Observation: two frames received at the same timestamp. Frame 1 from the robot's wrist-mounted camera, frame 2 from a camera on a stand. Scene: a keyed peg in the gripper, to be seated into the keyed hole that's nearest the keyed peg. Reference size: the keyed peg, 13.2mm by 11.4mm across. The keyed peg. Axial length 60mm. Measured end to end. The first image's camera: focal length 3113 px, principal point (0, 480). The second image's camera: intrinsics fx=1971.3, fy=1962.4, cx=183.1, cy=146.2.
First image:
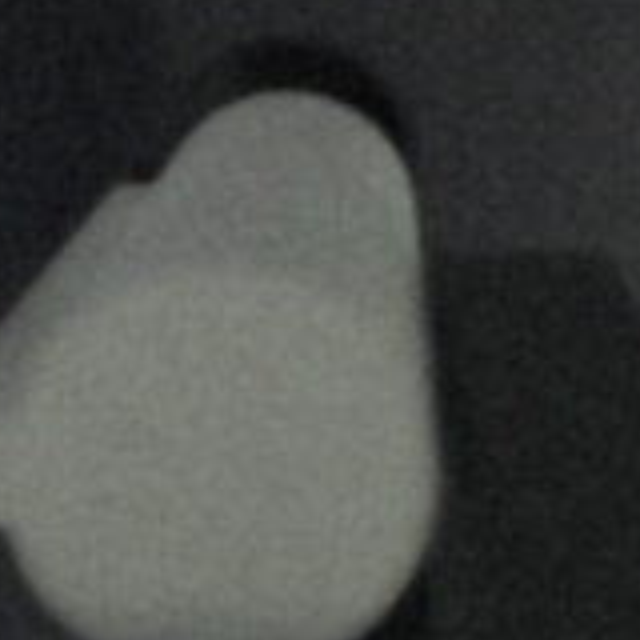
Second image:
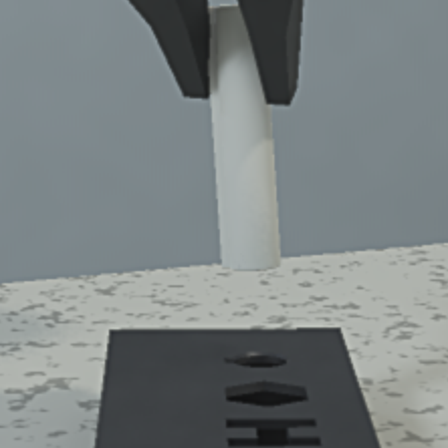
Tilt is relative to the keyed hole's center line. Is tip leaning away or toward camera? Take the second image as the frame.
toward
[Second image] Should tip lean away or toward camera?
away
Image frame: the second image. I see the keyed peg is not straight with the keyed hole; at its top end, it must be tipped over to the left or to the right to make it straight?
It must be tipped to the right.
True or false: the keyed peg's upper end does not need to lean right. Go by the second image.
false
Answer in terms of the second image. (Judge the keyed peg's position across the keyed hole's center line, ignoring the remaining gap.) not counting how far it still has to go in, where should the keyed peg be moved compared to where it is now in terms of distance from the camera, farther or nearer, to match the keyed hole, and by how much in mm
nearer, 1 mm
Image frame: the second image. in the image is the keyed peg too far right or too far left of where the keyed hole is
too far left
